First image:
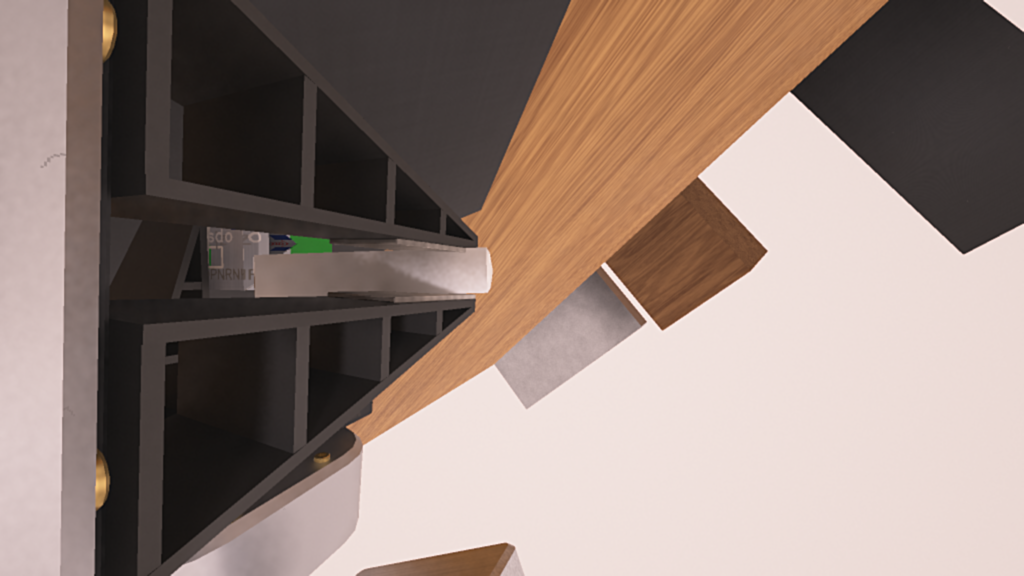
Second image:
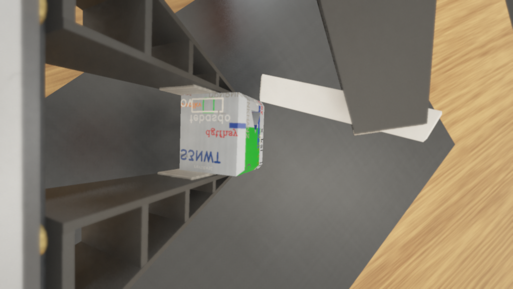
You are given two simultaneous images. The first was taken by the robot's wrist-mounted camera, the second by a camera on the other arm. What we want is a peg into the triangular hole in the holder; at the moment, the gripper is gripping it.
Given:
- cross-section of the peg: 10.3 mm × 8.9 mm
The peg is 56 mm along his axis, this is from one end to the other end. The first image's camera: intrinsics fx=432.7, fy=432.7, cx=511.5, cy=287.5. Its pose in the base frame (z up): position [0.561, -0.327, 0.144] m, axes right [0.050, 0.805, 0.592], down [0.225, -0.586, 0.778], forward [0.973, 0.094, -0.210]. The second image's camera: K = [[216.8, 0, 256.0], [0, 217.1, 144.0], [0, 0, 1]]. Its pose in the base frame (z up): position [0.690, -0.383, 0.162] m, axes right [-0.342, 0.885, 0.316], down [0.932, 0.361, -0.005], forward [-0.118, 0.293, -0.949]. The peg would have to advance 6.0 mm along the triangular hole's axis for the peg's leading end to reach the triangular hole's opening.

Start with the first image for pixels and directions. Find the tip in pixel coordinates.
x=260, y=277
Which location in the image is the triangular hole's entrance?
x=279, y=242
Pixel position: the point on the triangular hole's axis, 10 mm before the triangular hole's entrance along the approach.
x=309, y=241
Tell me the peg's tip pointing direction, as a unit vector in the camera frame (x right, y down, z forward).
[-1.00, 0.03, 0.05]
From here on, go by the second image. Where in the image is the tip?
x=262, y=85
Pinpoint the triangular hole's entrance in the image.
x=256, y=118
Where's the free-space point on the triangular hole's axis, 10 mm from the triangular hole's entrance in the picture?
x=278, y=118
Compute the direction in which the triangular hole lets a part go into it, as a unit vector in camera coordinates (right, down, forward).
[-0.93, -0.05, 0.37]
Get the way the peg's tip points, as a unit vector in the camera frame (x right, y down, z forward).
[-0.91, -0.29, 0.31]
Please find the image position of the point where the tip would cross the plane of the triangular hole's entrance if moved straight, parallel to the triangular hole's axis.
x=248, y=86
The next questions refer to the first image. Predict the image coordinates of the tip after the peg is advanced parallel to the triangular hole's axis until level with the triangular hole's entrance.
x=240, y=277
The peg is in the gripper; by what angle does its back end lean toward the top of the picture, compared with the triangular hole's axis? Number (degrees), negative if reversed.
+2
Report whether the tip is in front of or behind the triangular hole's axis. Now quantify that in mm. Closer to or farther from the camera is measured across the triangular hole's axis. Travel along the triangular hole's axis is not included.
In front, 12.1 mm
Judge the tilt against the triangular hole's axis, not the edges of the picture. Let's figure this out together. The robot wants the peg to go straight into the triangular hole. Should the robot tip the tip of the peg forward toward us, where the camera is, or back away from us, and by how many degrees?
Back away from us, 14 degrees.
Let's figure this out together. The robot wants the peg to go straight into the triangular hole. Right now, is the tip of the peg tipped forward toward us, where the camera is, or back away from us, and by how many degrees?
Forward toward us, 14 degrees.
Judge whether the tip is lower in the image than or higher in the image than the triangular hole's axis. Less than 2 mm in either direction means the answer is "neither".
Lower
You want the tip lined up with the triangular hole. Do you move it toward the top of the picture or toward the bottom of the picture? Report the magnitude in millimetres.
Up, 8.9 mm
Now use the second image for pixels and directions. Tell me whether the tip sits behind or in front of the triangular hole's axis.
In front
